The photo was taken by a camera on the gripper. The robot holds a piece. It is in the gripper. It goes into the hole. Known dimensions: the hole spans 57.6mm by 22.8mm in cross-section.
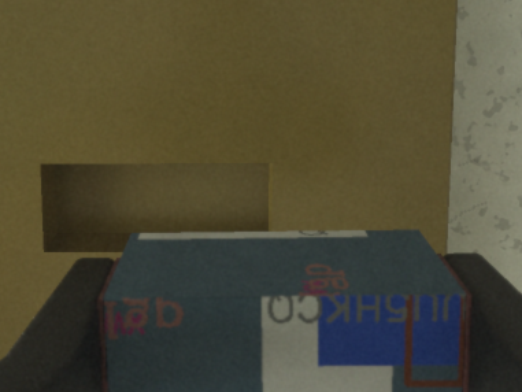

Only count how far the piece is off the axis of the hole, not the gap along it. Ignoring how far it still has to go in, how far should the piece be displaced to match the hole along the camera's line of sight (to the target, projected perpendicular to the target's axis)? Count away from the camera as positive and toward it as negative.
+4 mm

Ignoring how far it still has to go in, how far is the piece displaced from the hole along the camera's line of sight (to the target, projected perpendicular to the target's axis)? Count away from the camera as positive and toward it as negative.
-4 mm

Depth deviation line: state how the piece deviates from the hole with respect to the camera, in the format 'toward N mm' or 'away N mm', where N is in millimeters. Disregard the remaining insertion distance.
toward 4 mm

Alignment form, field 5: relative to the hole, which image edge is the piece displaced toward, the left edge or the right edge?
Right edge
